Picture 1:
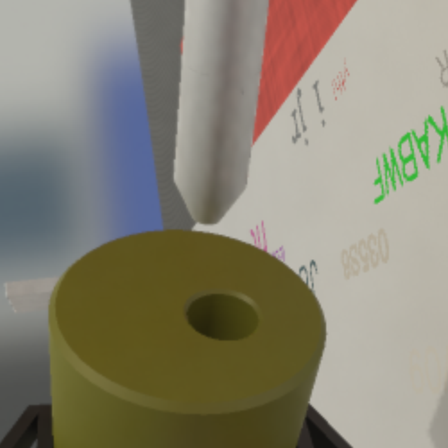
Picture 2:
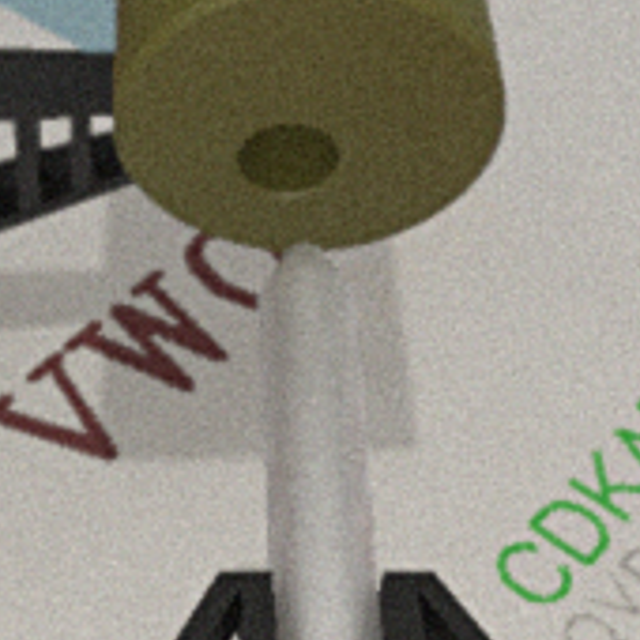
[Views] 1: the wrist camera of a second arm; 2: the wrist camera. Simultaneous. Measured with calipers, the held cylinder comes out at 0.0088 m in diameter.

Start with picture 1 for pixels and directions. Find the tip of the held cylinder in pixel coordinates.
[206, 216]
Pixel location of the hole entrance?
[223, 313]
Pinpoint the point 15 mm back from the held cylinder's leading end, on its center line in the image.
[217, 106]
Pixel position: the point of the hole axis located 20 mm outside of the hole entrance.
[241, 186]
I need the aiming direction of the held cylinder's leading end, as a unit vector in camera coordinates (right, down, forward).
[0.00, 0.75, 0.66]
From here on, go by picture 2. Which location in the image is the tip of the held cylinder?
[303, 256]
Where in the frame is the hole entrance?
[288, 162]
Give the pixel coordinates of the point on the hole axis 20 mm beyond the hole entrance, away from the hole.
[298, 321]
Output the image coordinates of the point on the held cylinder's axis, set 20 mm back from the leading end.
[315, 438]
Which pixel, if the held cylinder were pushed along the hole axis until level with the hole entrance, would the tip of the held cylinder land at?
[295, 136]
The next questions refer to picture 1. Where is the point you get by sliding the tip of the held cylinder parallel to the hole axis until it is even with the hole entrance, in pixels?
[195, 311]
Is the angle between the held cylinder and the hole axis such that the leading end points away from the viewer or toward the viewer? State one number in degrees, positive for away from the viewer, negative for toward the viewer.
0
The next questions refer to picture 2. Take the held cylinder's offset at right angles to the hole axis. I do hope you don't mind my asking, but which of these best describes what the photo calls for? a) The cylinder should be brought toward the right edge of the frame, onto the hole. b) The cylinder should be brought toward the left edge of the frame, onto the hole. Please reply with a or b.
b
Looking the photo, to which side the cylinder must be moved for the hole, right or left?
Left
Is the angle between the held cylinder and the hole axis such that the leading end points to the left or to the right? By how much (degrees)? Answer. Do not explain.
0 deg
